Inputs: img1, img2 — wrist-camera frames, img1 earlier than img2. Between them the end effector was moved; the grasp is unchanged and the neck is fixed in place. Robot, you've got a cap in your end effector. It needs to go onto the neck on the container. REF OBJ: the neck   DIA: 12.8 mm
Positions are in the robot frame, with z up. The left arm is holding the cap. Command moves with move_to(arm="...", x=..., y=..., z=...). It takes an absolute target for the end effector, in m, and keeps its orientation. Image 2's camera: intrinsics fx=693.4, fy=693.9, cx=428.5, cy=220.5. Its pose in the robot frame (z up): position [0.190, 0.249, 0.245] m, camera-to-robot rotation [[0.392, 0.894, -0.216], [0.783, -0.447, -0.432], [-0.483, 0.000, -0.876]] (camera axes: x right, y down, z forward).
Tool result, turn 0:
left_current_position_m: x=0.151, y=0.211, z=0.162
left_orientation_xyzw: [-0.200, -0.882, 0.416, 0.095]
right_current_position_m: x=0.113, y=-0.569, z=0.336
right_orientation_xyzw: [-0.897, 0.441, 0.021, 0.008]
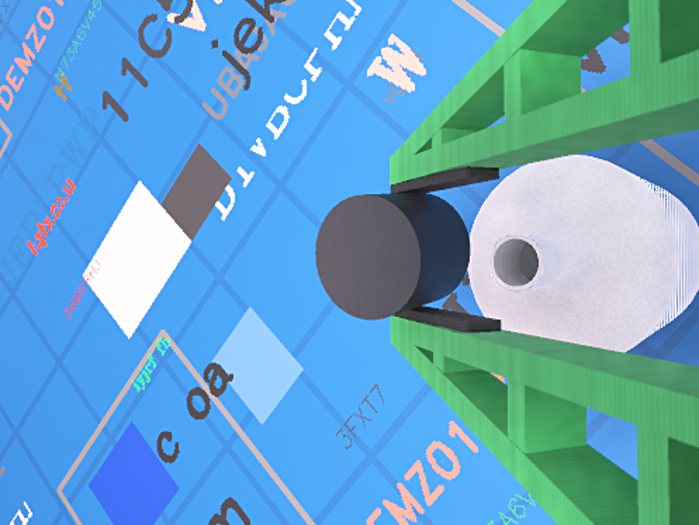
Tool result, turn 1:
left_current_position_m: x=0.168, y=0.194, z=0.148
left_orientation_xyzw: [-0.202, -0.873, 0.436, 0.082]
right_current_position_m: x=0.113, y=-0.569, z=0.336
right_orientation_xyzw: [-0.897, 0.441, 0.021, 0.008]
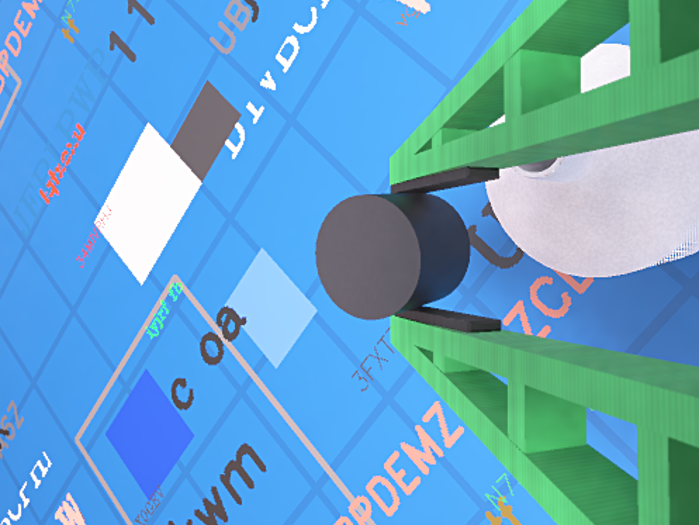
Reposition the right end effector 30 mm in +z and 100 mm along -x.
move_to(arm="right", x=0.013, y=-0.569, z=0.366)
